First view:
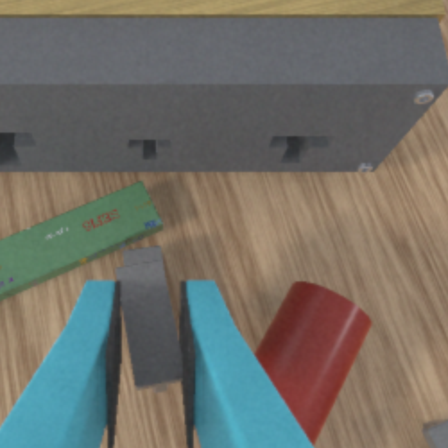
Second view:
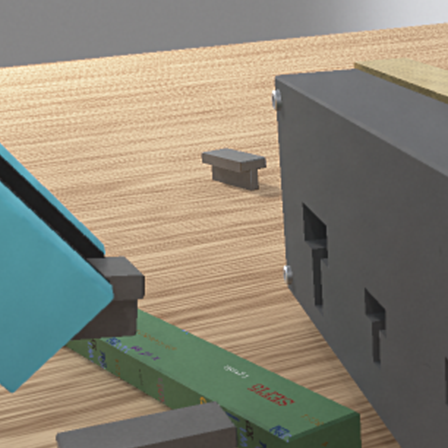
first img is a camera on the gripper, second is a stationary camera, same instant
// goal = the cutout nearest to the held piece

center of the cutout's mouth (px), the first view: [149, 149]
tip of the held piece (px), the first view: [138, 271]
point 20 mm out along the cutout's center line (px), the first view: [149, 207]
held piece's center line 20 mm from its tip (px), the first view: [152, 342]
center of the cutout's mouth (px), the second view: [375, 332]
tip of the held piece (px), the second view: [135, 299]
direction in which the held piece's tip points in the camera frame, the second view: [0.91, -0.06, 0.40]
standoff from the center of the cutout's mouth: 43.7 mm
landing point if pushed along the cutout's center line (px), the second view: [369, 270]
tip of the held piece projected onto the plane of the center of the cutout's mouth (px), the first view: [139, 133]
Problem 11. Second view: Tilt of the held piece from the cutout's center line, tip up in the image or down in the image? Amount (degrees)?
down, 3 degrees
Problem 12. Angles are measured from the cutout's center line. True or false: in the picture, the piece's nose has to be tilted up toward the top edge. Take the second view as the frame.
True
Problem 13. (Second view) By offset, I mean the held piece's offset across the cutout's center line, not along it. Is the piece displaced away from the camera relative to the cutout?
No
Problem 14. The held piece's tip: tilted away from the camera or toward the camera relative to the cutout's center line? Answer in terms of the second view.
away
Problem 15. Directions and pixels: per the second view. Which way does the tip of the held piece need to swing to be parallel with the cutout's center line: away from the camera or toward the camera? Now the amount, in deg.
toward, 13 degrees
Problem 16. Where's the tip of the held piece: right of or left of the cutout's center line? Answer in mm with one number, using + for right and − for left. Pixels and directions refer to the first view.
-3.1
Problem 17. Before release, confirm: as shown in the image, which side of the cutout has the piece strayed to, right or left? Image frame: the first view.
Left
